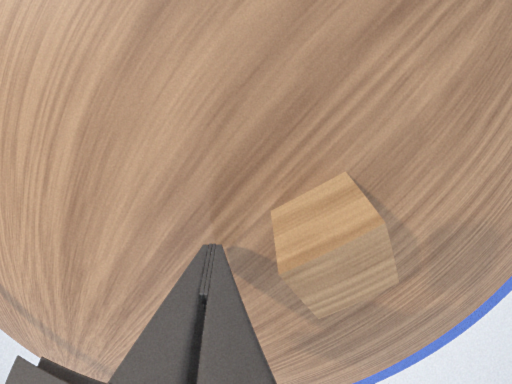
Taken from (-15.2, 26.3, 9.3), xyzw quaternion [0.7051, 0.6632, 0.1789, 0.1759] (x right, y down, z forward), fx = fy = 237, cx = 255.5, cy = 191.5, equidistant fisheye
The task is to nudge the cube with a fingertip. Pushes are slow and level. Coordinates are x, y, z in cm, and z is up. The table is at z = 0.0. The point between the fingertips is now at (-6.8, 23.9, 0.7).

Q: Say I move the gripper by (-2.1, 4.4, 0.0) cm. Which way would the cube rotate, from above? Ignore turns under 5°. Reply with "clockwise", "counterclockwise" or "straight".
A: clockwise

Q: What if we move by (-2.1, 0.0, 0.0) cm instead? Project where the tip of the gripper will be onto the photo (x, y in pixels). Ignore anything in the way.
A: (207, 223)

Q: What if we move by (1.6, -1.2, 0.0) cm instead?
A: (199, 276)
